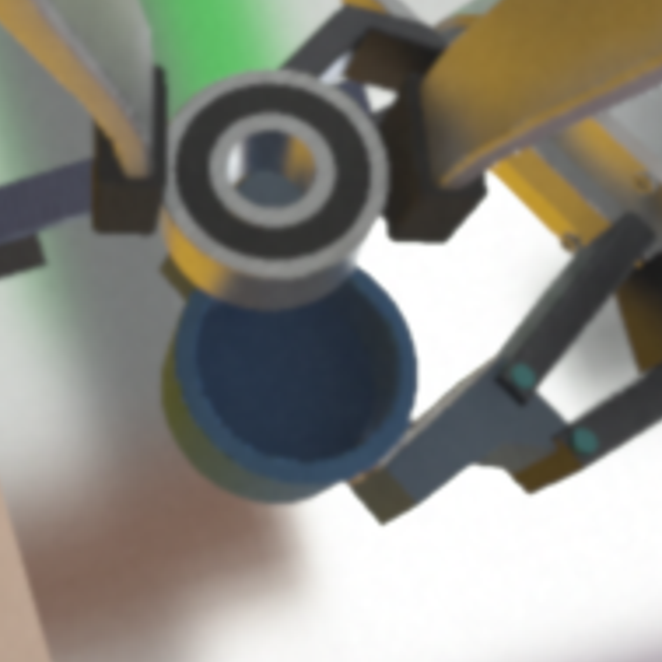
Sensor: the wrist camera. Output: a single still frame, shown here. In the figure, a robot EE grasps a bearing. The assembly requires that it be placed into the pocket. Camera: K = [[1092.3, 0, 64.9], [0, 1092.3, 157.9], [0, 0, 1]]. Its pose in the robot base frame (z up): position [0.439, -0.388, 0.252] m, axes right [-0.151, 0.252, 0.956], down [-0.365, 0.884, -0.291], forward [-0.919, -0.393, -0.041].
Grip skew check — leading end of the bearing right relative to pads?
Yes

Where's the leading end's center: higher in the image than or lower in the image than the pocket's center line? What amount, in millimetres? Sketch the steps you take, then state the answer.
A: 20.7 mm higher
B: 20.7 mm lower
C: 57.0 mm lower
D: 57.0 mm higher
Leading end at [264, 207], pocket at [297, 357]
Gap along the axis ≈ 19.8 mm
Pushed straight in, it lands at [245, 247]
Its miss has a component of 110.5 px up in the image
Scale that way ≈ 5.35 px/mm
Offset = 110.5 / 5.35 = 20.7 mm
Answer: A

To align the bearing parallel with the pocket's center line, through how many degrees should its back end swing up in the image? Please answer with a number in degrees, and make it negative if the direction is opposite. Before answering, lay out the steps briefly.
Leading end at [264, 207]
10 mm back along its center line: [268, 184]
If it were straight, that would be at [275, 184]
The difference has a component of 0.4 px up in the image
At about 5.79 px/mm, that's 0.4 / 5.79 = 0.1 mm
Its back end leans asin(0.1 / 10) = 1° that way, so its leading end points down in the image
Answer: -1

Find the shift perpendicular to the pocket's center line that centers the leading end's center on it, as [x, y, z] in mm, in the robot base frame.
[-0.4, 22.0, 2.5]

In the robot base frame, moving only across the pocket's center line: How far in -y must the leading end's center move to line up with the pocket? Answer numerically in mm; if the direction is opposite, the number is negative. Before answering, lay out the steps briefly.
Move right ≈ 7.9 mm, along [-0.16, 0.25, 0.95]
Move down in the image ≈ 20.6 mm, along [0.04, 0.97, -0.25]
y: 7.9 × 0.25 + 20.6 × 0.97 = 22.0 mm
Answer: -22.0

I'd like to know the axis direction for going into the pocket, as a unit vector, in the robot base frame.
[-0.99, 0.00, -0.17]
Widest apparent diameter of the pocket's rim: 210 px
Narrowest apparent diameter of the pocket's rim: 191 px
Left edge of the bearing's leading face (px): [158, 211]
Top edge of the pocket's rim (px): [289, 261]
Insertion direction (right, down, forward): [-0.01, 0.41, 0.91]
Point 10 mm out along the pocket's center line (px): [309, 343]
